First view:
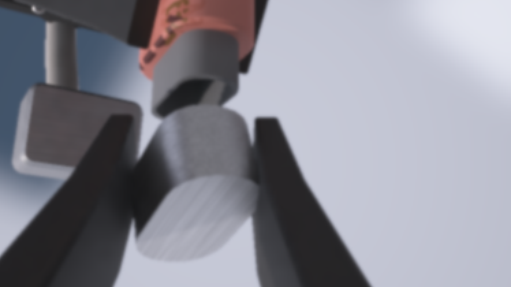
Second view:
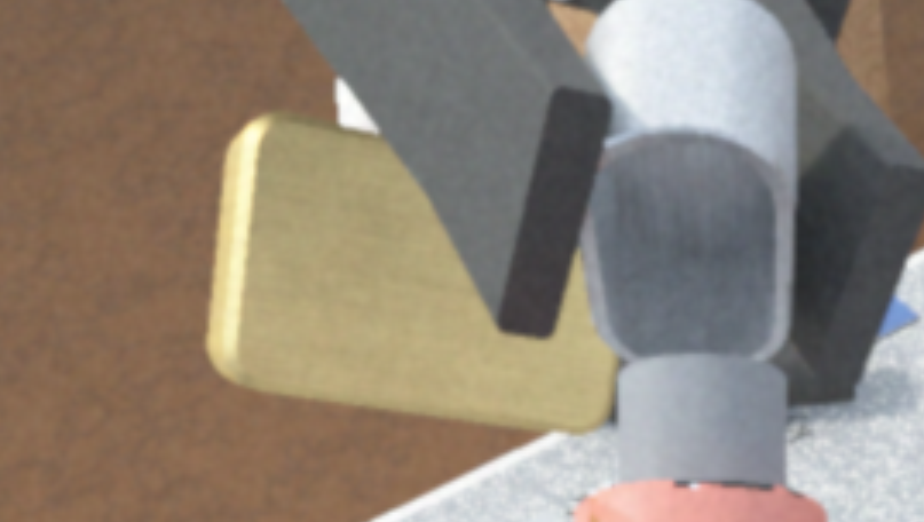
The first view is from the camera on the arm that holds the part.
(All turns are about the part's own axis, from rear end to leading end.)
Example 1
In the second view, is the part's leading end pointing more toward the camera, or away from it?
toward
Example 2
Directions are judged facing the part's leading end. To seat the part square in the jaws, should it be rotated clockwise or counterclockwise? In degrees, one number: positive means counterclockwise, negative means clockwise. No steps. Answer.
-25
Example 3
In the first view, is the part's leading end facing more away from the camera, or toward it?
away
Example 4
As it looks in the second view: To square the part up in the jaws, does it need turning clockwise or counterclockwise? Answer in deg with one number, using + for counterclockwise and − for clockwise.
-25
